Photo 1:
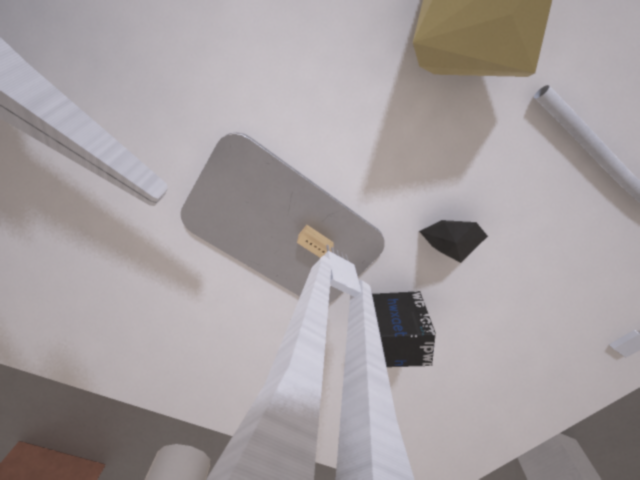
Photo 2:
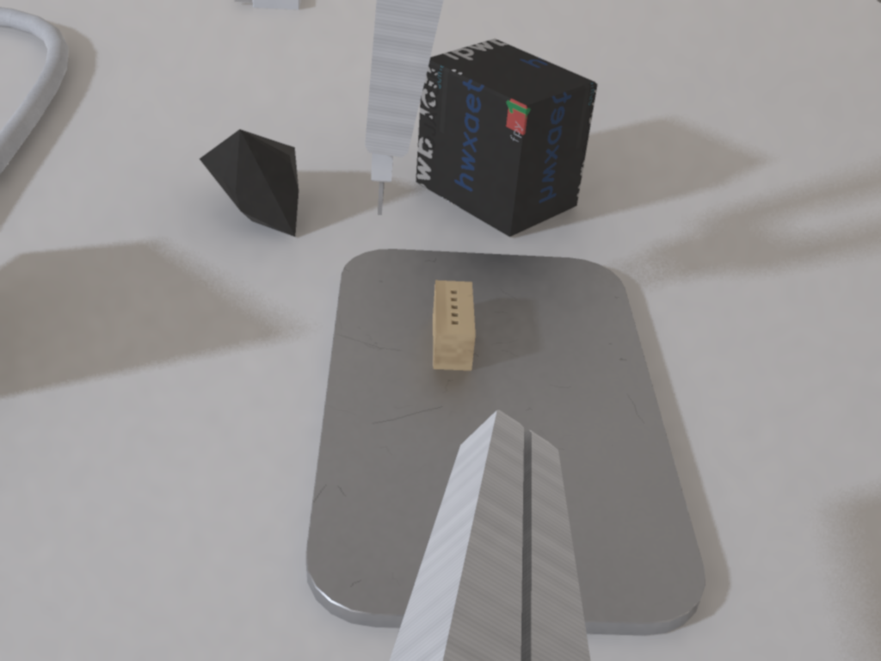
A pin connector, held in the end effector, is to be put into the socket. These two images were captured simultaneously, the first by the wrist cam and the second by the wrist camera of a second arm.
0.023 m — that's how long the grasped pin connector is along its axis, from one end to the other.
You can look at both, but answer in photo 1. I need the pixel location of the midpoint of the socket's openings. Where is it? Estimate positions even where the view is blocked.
(315, 246)
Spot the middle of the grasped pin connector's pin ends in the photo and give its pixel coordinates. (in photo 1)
(336, 250)
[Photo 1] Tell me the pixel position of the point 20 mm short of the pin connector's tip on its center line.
(343, 283)
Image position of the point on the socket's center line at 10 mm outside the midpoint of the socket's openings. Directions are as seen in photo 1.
(313, 257)
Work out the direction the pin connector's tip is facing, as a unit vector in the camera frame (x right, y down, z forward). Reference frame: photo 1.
[-0.09, -0.59, 0.80]
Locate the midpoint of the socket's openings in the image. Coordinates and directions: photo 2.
(454, 306)
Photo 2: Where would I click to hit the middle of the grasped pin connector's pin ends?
(380, 204)
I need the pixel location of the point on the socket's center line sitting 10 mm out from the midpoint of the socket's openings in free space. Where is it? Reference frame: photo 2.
(458, 263)
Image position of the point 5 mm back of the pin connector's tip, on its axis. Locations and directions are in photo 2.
(381, 178)
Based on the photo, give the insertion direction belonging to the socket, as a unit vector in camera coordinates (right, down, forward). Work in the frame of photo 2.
[-0.07, 0.80, 0.60]
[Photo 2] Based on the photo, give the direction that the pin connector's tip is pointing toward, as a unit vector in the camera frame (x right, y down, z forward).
[-0.08, 0.89, 0.45]
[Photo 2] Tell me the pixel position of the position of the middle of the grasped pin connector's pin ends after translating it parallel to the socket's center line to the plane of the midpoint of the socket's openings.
(377, 296)
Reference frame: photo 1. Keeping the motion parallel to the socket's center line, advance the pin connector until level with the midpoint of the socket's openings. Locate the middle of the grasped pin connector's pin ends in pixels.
(336, 228)
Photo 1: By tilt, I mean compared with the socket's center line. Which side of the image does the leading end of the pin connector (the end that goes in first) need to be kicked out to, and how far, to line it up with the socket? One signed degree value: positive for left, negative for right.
-8°
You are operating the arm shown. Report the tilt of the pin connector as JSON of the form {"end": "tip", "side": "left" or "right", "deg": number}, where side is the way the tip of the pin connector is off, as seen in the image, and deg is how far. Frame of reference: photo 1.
{"end": "tip", "side": "left", "deg": 8}
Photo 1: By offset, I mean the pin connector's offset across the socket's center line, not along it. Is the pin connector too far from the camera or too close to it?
Too close to the camera, by 11.3 mm.
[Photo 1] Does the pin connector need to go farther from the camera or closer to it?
Farther from the camera, by 11.3 mm.
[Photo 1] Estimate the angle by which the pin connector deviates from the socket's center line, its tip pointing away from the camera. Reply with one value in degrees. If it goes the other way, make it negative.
-6
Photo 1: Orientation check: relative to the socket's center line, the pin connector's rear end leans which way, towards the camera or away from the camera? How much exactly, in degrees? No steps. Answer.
Away, 6 degrees
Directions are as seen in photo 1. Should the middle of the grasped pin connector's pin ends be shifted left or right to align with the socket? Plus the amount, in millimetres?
Left, 10.1 mm
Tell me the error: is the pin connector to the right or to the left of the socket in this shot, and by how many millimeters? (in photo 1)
To the right, 10.1 millimeters
